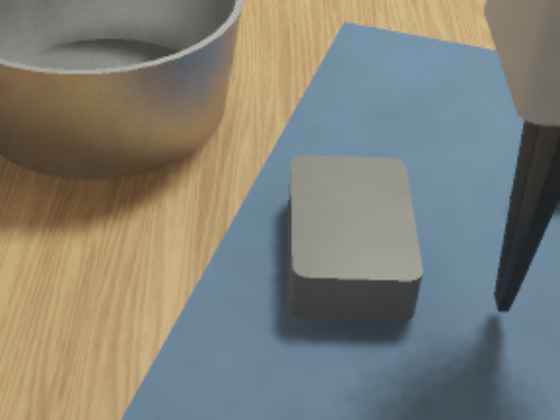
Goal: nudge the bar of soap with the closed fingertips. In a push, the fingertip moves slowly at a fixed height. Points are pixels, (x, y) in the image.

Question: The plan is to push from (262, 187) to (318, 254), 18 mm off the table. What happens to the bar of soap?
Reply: It slides, and turns counterclockwise by about 15° (seen from above).
